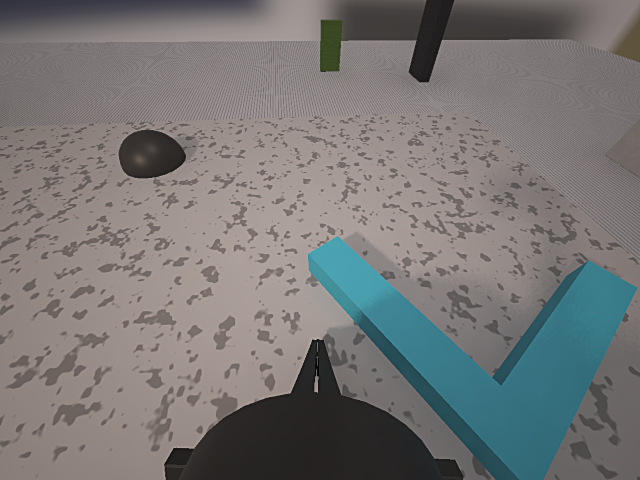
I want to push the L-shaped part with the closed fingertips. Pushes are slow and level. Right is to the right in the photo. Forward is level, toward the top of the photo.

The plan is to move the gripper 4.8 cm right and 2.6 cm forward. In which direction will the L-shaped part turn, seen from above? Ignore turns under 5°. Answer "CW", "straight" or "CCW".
CW
